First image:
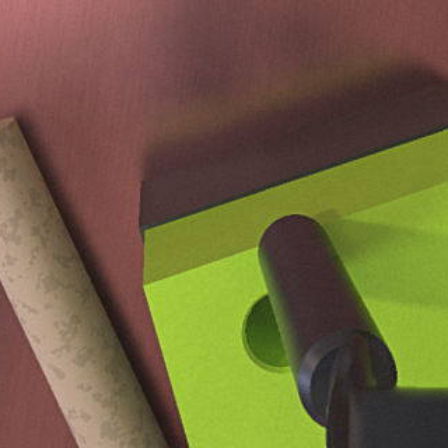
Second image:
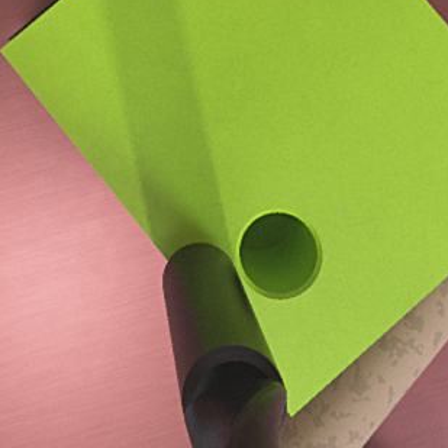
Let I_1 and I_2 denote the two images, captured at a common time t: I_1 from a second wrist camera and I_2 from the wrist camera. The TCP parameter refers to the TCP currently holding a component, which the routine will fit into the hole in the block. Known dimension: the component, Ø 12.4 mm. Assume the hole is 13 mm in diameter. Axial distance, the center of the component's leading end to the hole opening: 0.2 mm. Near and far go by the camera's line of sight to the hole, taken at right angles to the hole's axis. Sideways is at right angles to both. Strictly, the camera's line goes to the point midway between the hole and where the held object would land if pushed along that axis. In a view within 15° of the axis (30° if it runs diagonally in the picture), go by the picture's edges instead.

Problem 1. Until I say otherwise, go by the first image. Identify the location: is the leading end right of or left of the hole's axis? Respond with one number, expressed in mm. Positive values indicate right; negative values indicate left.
6.2

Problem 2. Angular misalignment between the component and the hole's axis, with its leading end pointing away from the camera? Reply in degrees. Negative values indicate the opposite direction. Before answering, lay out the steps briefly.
Leading end at (293, 248)
30 mm back along its center line: (329, 336)
If it were straight, that would be at (329, 336)
The difference has a component of 0.2 px toward the camera
At about 7.38 px/mm, that's 0.2 / 7.38 = 0.0 mm
Its back end leans asin(0.0 / 30) = 0° that way
So: 0

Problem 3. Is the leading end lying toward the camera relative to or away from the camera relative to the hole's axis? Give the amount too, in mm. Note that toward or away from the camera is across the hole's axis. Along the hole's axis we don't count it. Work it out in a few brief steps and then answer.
The first image: leading end at (293, 248), hole at (283, 330)
The second image: leading end at (199, 279), hole at (279, 254)
Let g be the gap along the axis, d the offset away from the first image's camera, and s the offset to the right in the first image
s ≈ 6.2 mm
In the first image it looks -11.1 mm out along the axis: 0.46 g + 0.89 d - 0.04 s = -11.1
In the second image it looks -13.3 mm across the axis (right is positive): 0.98 d - 0.21 s = -13.3
Solving: g = 0.1 mm, d = -12.2 mm
So: Toward, 12.2 mm
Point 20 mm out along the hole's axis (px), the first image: (304, 397)
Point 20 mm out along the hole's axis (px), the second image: (306, 299)
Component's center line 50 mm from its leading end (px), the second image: (246, 442)
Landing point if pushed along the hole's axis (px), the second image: (199, 279)
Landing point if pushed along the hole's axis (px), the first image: (293, 248)

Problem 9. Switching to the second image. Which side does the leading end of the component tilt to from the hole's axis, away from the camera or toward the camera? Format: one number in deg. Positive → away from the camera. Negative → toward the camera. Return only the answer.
0
